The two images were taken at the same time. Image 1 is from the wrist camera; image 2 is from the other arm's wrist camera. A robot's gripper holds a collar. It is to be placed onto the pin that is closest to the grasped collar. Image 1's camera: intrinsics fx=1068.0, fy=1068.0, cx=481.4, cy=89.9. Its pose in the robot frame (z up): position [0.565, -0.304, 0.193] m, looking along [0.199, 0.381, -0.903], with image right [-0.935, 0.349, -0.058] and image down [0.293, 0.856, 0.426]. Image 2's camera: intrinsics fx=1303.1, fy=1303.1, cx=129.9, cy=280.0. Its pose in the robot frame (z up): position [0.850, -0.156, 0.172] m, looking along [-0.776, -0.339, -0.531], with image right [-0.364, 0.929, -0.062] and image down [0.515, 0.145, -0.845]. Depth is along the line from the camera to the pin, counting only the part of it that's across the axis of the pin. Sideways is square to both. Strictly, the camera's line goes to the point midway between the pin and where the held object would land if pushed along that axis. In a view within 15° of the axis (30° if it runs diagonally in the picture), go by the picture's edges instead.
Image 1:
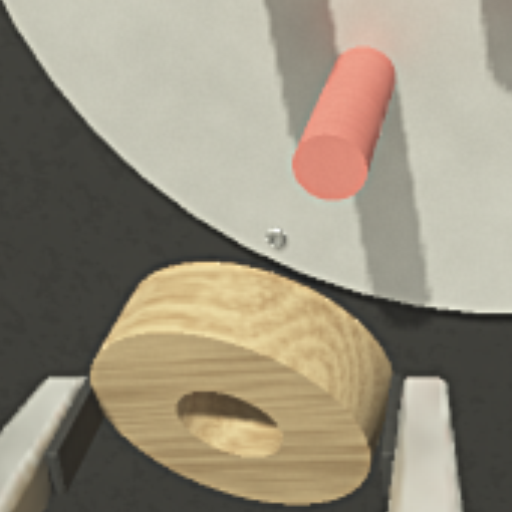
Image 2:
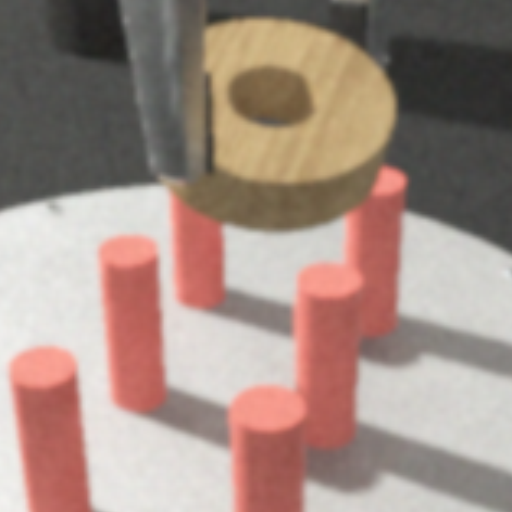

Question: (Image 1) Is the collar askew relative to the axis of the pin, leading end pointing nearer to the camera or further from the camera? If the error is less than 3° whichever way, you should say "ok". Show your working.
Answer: Leading end at [261, 353]
10 mm back along its center line: [236, 409]
If it were straight, that would be at [244, 397]
The difference has a component of 15.7 px further from the camera
At about 5.16 px/mm, that's 15.7 / 5.16 = 3.0 mm
Its rear end leans asin(3.0 / 10) = 17° that way, so its leading end points nearer to the camera
=> nearer
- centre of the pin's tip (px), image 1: [329, 168]
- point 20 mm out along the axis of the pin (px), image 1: [309, 220]
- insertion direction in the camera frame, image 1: [0.06, -0.43, 0.90]
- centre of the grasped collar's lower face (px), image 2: [265, 148]
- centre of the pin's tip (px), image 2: [267, 407]
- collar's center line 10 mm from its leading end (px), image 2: [271, 107]
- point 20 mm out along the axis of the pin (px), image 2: [267, 327]
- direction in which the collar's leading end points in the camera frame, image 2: [-0.03, 0.65, 0.76]
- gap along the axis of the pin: 59.4 mm
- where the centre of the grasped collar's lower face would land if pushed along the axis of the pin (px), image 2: [267, 404]
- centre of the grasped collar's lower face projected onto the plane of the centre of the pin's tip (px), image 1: [332, 165]

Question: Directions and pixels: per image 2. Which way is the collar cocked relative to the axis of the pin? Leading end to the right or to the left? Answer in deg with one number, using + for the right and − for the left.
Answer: -7
